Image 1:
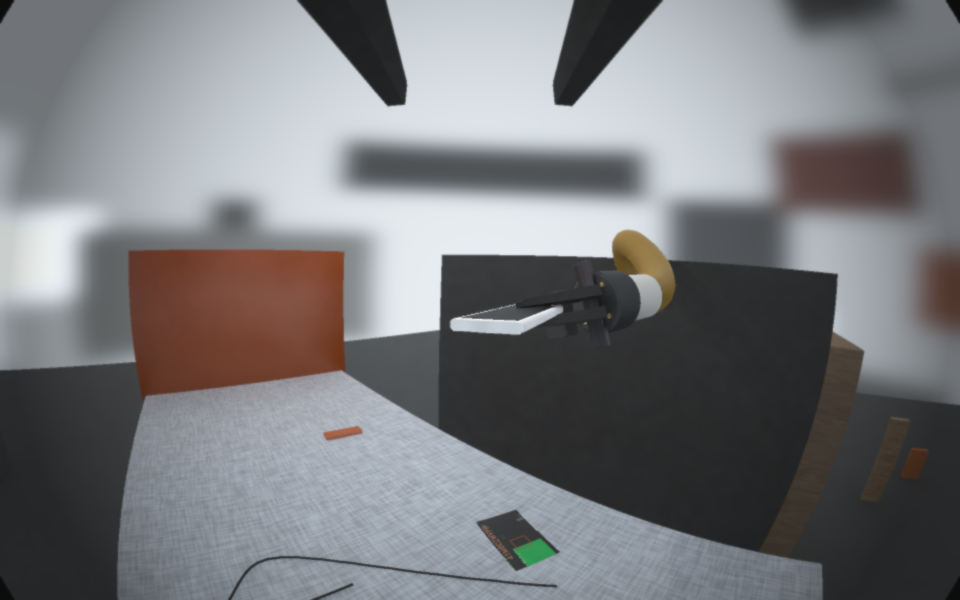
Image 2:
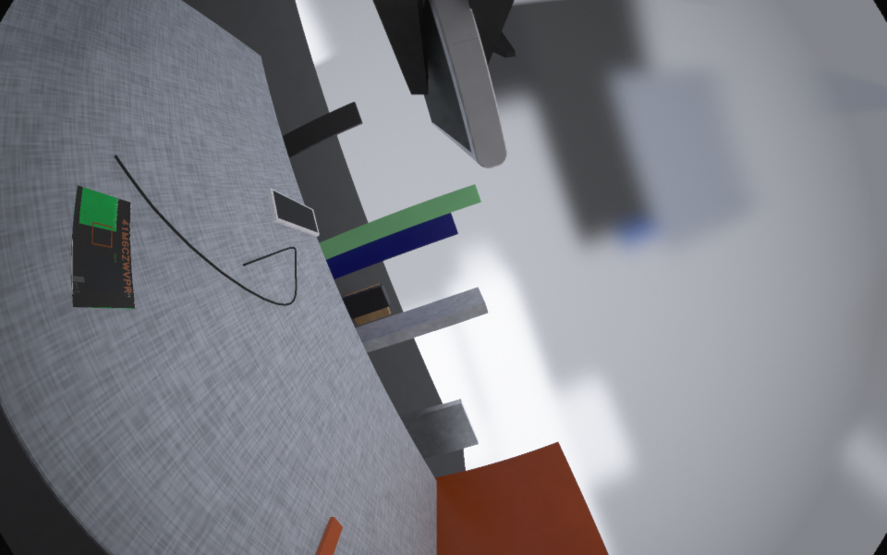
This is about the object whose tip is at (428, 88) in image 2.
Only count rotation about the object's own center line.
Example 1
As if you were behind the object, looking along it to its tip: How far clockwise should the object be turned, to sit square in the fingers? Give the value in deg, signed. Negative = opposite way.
15
